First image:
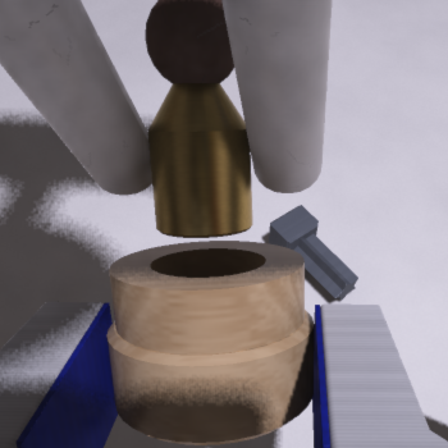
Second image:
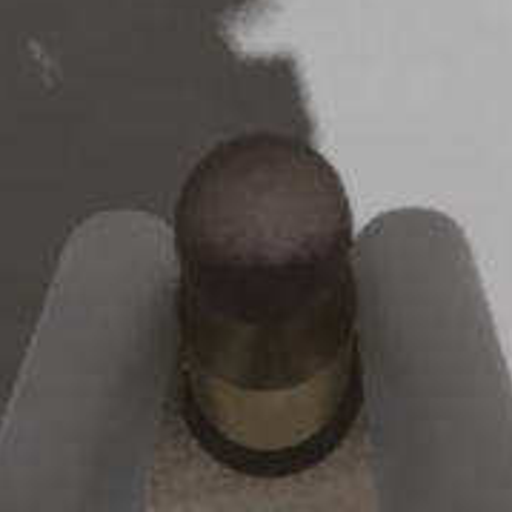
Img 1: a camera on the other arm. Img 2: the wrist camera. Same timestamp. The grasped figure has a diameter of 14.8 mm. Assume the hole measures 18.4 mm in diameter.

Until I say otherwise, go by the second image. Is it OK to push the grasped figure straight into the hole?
Yes. It's lined up and straight, so push it straight in.
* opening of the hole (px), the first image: (208, 261)
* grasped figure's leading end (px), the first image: (205, 228)
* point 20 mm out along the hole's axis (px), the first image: (200, 131)
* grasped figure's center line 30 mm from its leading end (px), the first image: (192, 15)
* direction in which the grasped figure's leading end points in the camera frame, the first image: [0.01, 0.95, 0.33]
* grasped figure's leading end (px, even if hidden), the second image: (269, 359)
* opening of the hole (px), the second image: (270, 368)
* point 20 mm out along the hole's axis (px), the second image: (267, 282)
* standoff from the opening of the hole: 5.6 mm
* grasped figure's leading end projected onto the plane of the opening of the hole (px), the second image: (270, 380)
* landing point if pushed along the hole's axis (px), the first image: (207, 263)
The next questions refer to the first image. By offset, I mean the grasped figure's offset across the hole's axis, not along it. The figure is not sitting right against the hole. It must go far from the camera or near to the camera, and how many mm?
Far from the camera, by 1.0 mm.
